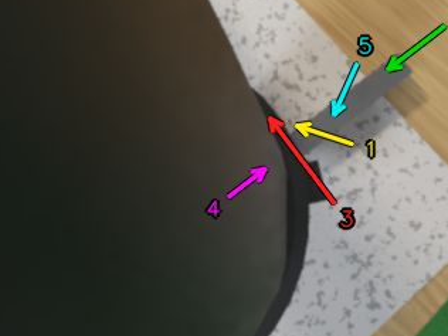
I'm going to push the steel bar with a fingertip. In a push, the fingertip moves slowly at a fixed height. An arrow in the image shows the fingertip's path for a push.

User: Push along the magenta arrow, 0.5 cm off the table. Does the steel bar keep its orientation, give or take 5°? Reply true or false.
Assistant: true
